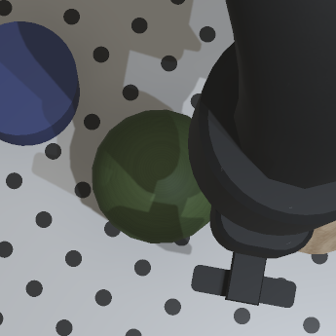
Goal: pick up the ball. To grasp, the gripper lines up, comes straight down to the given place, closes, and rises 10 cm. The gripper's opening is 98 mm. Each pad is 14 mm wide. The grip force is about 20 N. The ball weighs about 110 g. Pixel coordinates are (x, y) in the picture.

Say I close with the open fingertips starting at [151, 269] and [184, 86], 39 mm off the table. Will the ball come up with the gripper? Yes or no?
Yes
